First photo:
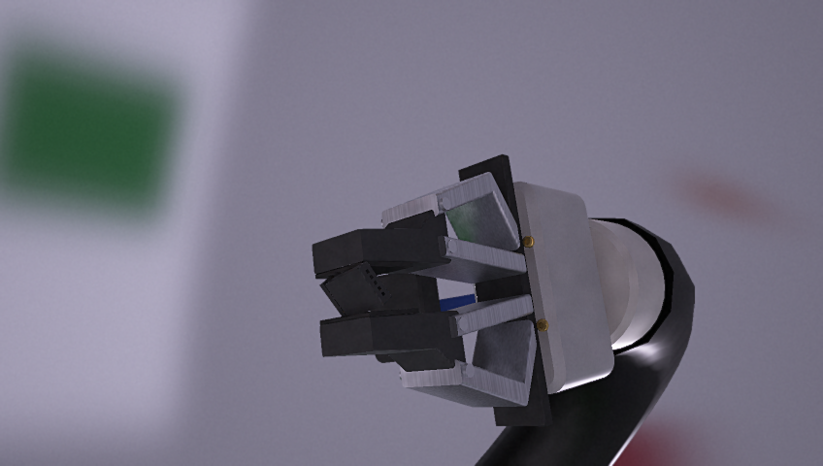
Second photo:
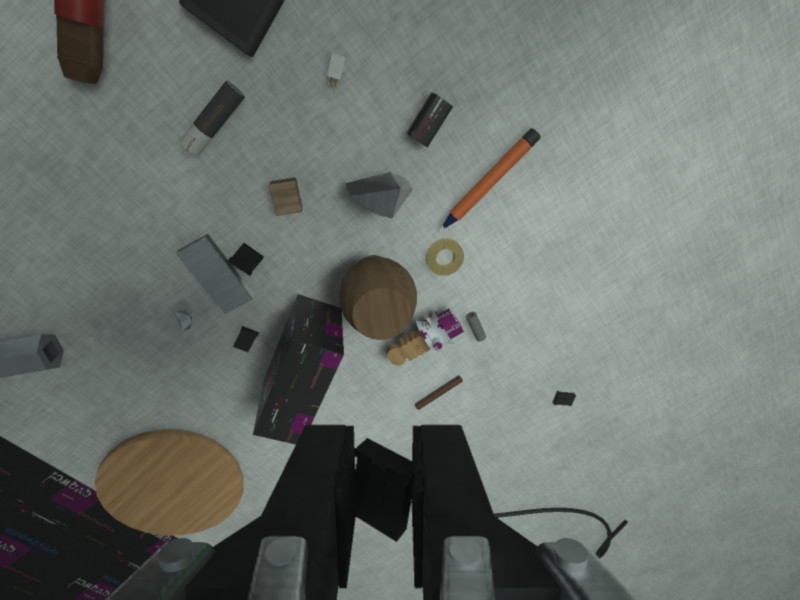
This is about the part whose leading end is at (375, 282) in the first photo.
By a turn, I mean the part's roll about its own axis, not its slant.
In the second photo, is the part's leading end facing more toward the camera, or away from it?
away
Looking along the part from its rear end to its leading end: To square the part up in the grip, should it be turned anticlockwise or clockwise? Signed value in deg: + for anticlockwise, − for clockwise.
32
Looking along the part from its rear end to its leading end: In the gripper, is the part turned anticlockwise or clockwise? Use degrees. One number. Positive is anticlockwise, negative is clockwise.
-32
